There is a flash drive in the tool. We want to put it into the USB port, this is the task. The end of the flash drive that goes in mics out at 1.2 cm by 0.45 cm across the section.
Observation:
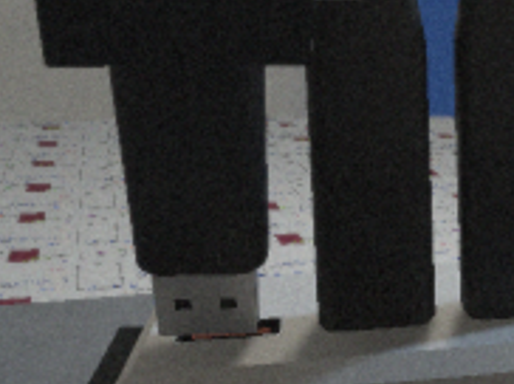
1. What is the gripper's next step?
Tilt the flash drive's back end 27° away from the camera, pivoting on its tip. Move the flash drive 2 mm right. Then slide it straight in.
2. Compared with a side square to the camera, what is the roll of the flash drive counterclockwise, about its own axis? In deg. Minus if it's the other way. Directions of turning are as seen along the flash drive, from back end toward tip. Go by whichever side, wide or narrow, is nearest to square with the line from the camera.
-10
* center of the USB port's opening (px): (229, 329)
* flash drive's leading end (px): (210, 321)
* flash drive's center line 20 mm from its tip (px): (200, 201)
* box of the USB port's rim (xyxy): [174, 317, 281, 342]
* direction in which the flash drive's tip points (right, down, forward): [-0.09, 0.84, 0.54]
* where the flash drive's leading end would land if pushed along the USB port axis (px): (211, 331)
